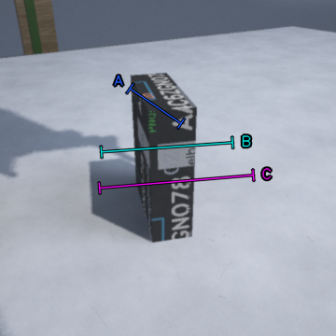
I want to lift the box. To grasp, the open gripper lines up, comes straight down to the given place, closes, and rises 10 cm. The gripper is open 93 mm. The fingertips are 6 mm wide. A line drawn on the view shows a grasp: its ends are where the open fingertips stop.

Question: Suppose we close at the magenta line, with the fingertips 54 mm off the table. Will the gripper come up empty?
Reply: Yes.
